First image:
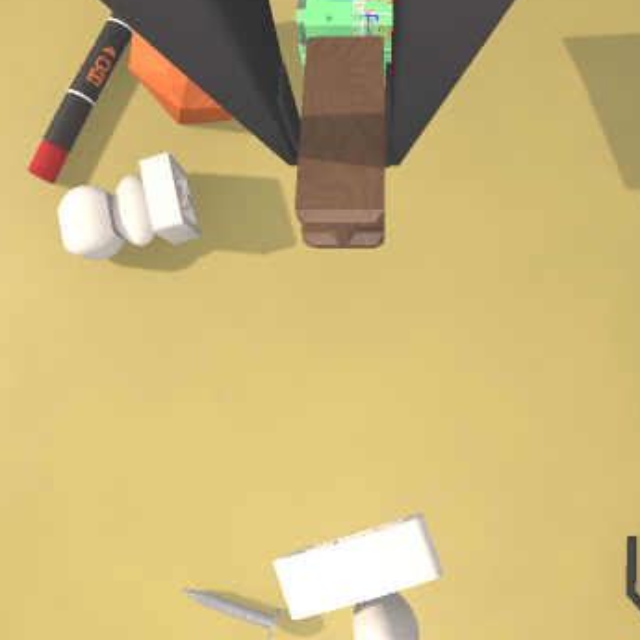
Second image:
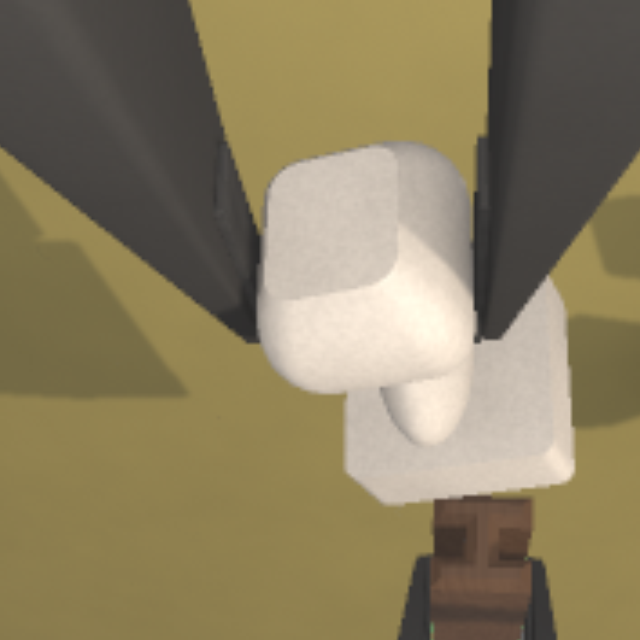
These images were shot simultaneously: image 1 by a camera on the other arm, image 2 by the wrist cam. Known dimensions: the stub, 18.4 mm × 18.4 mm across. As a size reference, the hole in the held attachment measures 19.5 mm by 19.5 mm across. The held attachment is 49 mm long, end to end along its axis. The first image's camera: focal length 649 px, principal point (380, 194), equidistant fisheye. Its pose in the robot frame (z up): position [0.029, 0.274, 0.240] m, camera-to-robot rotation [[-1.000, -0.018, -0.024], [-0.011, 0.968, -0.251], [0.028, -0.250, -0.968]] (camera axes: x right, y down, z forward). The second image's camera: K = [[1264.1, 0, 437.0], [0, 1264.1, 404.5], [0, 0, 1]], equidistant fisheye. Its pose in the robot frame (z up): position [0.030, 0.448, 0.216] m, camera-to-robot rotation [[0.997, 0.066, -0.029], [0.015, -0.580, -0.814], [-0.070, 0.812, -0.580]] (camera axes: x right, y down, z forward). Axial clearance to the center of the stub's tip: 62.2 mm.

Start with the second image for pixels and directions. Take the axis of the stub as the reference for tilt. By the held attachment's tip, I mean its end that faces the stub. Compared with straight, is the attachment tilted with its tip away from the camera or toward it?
It's tilted with its tip away from the camera.

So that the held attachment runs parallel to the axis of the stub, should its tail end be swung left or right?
Right

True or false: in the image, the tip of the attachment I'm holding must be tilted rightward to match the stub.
False

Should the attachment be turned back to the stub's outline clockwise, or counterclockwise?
clockwise

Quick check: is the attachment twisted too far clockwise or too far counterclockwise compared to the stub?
counterclockwise

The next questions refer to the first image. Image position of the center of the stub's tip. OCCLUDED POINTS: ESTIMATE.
(341, 235)

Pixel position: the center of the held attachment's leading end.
(353, 535)

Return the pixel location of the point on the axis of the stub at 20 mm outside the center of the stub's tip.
(339, 326)

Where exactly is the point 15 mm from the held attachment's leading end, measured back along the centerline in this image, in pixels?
(378, 607)

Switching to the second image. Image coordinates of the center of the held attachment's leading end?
(471, 400)

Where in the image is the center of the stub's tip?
(482, 540)

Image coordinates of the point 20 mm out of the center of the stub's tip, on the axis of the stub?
(486, 503)

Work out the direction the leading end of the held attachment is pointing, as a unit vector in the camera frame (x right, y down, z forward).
[0.32, 0.37, 0.87]

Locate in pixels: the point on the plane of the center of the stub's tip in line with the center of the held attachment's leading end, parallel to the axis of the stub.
(464, 539)

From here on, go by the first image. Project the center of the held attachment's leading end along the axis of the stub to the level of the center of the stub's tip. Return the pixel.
(356, 235)
